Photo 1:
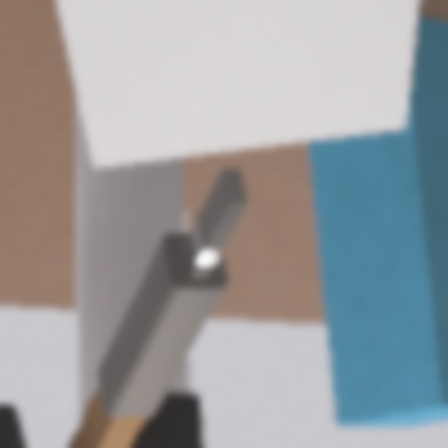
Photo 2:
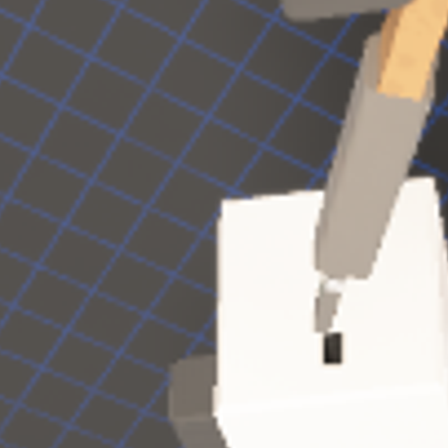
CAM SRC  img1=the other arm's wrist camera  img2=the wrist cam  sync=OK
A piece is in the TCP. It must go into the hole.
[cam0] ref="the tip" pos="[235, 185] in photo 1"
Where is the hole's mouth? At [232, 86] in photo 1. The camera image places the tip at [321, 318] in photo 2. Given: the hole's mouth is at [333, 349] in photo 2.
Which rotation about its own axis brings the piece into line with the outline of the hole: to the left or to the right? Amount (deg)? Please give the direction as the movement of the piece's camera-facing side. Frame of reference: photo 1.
Can't tell exactly from this view: probably between 13 degrees left and 14 degrees right. I'd look again from closer, or from another side.
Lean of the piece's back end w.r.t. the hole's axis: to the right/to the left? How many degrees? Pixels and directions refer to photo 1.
19 degrees left
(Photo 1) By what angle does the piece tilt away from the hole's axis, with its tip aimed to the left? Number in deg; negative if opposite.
-19
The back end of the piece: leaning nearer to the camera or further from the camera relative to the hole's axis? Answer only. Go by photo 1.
nearer
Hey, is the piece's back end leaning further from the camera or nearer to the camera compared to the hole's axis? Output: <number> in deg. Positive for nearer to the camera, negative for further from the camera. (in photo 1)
4
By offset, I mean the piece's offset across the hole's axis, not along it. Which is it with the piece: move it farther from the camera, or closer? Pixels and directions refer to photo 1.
Move it farther from the camera, 3.1 mm.
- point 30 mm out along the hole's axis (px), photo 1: [244, 262]
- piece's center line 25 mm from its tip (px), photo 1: [158, 331]
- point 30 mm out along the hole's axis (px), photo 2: [274, 164]
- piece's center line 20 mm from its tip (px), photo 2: [359, 198]
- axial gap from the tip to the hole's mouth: 10.0 mm
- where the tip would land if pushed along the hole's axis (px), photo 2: [339, 373]
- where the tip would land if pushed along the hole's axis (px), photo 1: [230, 120]
